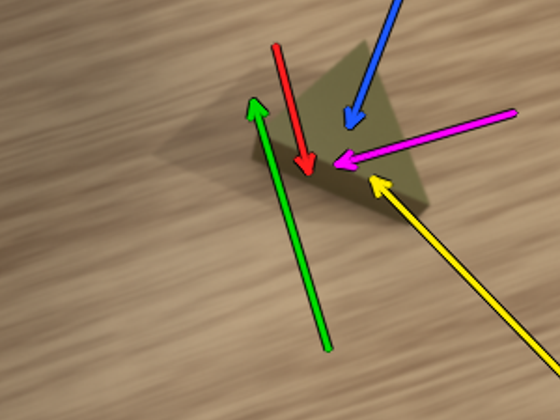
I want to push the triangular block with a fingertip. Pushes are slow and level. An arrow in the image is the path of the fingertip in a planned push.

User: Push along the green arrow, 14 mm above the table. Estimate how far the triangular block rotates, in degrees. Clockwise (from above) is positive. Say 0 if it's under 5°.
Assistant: 35
